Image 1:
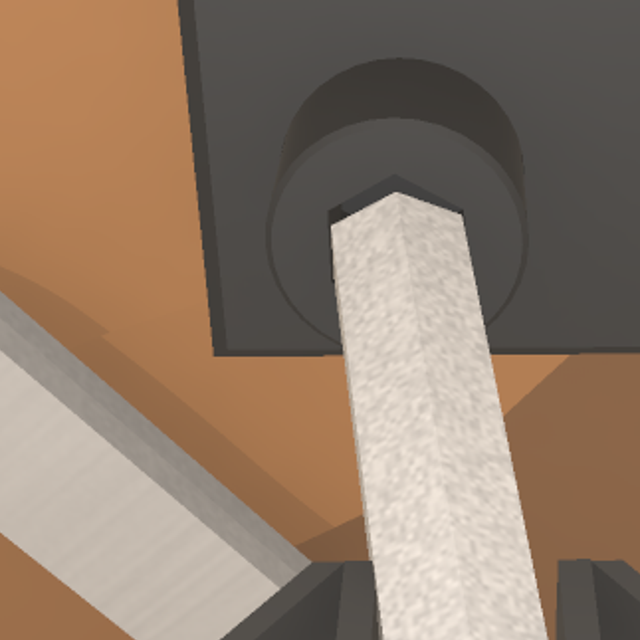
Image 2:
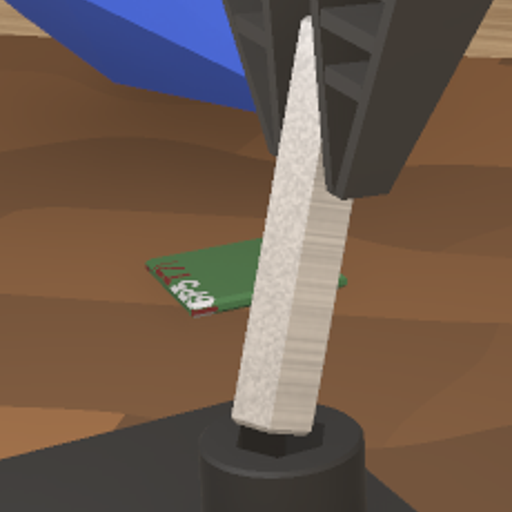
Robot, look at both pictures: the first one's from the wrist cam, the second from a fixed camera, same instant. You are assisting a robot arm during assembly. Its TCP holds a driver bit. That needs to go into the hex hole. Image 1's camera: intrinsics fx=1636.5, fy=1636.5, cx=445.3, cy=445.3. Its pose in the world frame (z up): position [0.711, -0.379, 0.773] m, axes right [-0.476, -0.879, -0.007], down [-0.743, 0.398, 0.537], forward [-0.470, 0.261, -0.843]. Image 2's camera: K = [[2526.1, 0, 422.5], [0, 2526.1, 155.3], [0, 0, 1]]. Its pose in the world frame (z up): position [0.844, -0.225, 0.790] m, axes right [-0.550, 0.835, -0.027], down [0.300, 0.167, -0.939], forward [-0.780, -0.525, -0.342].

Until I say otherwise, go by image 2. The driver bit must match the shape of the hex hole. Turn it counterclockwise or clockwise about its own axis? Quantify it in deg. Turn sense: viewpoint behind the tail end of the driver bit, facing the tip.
0°

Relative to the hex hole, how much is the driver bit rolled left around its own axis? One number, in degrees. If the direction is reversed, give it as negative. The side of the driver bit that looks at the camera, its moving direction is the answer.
0

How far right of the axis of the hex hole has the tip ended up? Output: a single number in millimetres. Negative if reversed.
-1

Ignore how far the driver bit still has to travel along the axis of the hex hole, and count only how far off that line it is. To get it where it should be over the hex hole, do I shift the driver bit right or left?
right

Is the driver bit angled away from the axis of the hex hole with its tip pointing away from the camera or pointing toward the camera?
toward

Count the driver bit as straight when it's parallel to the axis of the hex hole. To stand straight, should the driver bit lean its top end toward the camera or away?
toward

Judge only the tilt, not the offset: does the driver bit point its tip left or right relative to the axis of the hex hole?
left
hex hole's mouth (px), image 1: (396, 246)
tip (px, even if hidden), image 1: (396, 242)
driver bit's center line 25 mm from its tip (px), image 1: (454, 596)
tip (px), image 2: (271, 425)
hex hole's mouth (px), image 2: (280, 435)
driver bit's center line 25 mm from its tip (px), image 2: (318, 162)
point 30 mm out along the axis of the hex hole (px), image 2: (265, 133)
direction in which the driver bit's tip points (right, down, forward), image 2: [-0.18, 0.98, 0.07]
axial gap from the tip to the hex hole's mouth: 1 mm
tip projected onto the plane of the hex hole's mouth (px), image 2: (272, 438)
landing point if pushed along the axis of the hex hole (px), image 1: (396, 232)
